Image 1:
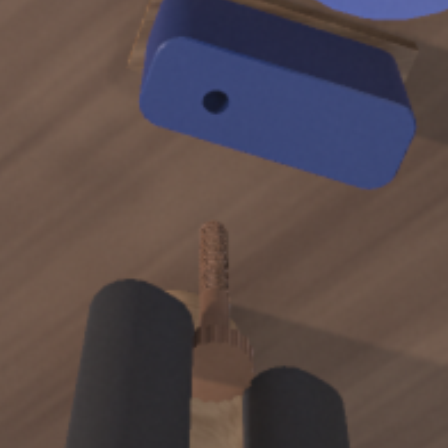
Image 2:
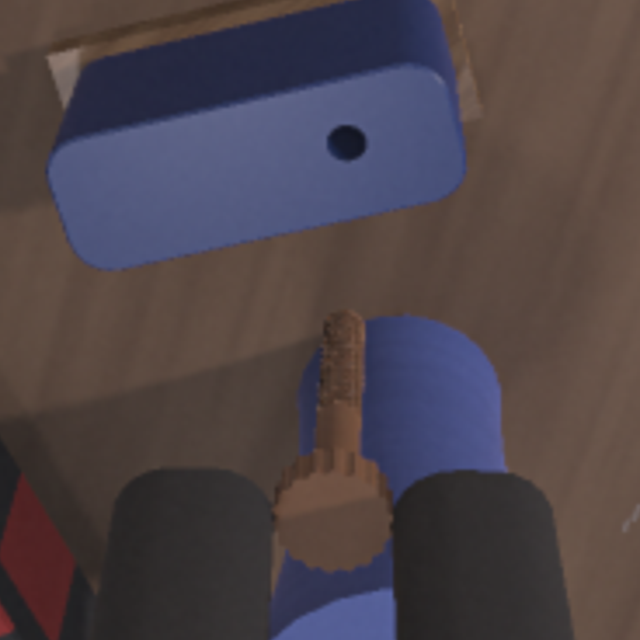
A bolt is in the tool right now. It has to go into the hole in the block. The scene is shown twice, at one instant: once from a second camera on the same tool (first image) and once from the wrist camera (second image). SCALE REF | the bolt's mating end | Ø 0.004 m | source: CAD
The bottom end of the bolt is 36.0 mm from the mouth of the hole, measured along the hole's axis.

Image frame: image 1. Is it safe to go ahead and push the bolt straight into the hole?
Yes. It's lined up and straight, so push it straight in.
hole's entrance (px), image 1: x=215, y=102
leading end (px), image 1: x=213, y=231
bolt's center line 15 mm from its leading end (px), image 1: x=214, y=305
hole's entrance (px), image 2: x=346, y=143
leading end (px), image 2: x=344, y=326
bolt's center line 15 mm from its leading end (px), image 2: x=338, y=429
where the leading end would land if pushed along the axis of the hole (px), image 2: x=346, y=138
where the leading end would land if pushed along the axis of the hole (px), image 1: x=213, y=104
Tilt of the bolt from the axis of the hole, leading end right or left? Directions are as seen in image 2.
right
